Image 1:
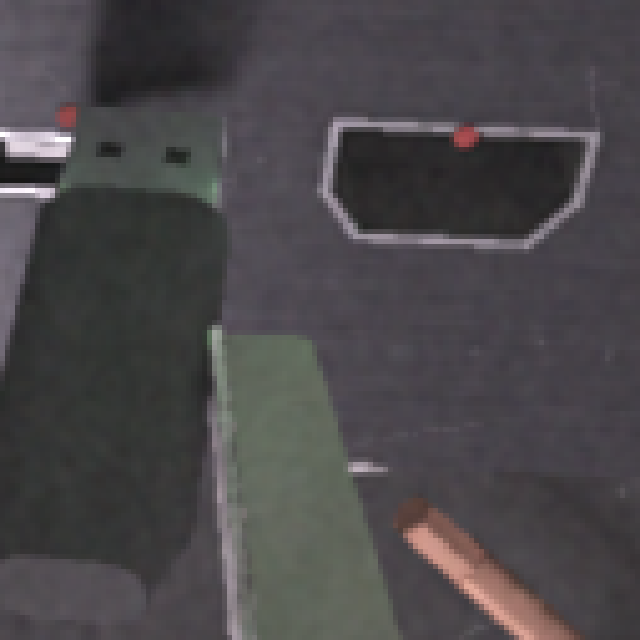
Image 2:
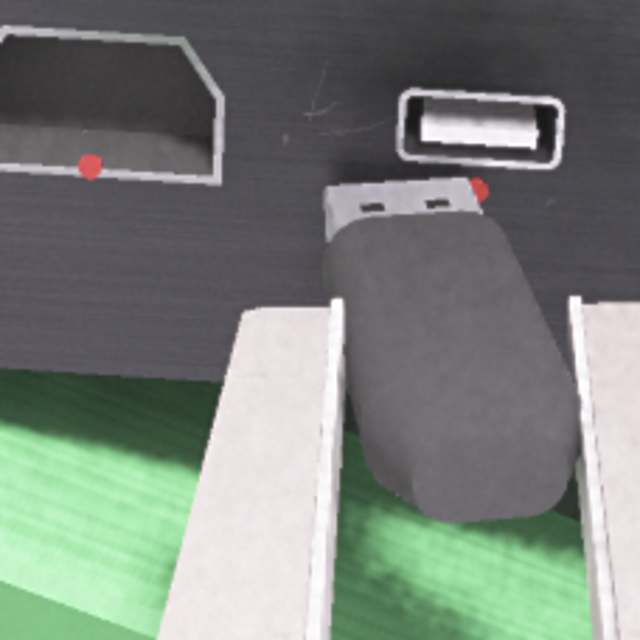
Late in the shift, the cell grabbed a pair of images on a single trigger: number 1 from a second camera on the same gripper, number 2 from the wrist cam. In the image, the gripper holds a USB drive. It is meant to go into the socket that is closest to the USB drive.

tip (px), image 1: (151,130)
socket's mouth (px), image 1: (65,165)
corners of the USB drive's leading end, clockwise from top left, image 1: (77,102), (227,114), (225,158), (78,147)
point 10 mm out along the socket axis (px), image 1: (65,246)
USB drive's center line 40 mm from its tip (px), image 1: (82,510)
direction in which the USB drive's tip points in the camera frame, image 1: [0.15, -0.58, 0.80]
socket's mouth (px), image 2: (480,129)
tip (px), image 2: (396,206)
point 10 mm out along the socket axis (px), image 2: (482,171)
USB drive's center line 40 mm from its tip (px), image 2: (473,429)
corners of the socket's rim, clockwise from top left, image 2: (406,94), (559,104), (553,163), (402,154)
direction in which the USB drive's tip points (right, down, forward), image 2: [-0.13, -0.28, 0.95]
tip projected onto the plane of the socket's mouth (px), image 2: (397,194)
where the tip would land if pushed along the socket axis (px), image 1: (150,110)

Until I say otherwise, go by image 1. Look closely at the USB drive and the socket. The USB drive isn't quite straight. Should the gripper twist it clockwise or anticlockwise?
clockwise

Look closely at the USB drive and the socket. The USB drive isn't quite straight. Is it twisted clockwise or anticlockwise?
anticlockwise

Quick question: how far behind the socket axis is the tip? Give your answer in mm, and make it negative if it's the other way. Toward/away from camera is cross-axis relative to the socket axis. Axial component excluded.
-5.6

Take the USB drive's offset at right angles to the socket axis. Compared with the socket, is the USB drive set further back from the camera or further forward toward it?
Further forward

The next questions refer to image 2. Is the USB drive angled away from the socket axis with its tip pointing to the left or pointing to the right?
left
